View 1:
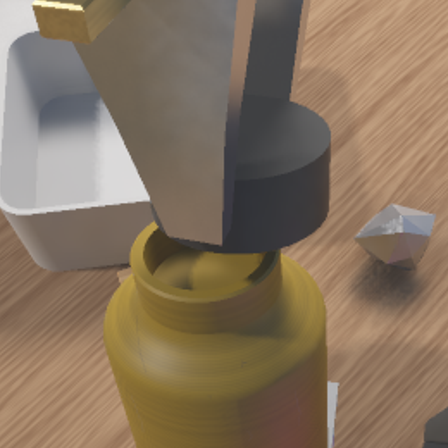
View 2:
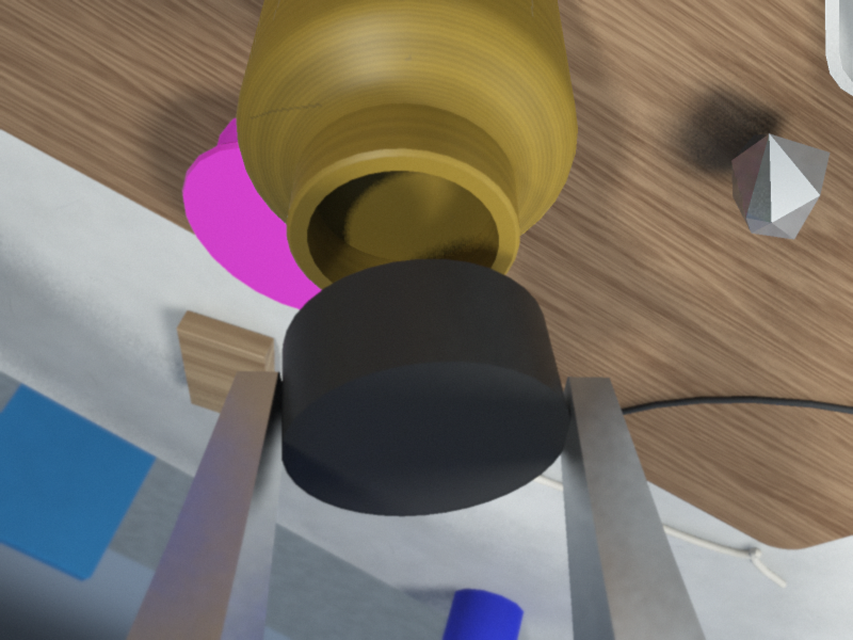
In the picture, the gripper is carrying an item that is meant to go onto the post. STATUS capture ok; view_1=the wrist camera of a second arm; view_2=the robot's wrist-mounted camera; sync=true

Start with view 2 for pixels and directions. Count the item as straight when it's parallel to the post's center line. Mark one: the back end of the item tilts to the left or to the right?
right
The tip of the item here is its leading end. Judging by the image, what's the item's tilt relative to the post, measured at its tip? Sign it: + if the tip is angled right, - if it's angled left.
-7°
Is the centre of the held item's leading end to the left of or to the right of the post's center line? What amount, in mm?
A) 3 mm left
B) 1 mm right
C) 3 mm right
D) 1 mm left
C
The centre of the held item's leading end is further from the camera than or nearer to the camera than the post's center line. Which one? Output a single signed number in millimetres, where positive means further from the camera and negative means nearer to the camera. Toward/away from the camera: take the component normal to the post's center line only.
+12
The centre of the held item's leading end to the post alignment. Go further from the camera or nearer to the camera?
Nearer
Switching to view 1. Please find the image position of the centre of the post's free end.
(205, 248)
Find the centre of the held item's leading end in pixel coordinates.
(241, 205)
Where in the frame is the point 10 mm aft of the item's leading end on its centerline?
(239, 172)
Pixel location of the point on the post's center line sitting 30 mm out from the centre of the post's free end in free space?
(191, 160)
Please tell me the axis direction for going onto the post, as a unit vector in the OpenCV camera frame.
[-0.01, 0.66, 0.75]
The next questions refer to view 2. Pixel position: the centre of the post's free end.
(403, 244)
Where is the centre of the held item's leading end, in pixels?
(415, 349)
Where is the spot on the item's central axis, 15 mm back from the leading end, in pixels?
(424, 417)
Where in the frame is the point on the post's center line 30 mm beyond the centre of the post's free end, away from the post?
(397, 375)
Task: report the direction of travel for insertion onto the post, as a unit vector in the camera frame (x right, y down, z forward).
[0.00, -0.77, 0.64]
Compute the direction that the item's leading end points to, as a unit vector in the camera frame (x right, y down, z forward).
[-0.11, -0.76, 0.64]
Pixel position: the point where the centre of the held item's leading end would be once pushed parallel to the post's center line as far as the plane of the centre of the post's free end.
(417, 286)
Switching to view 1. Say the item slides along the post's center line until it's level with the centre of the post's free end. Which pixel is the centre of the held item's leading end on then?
(246, 248)
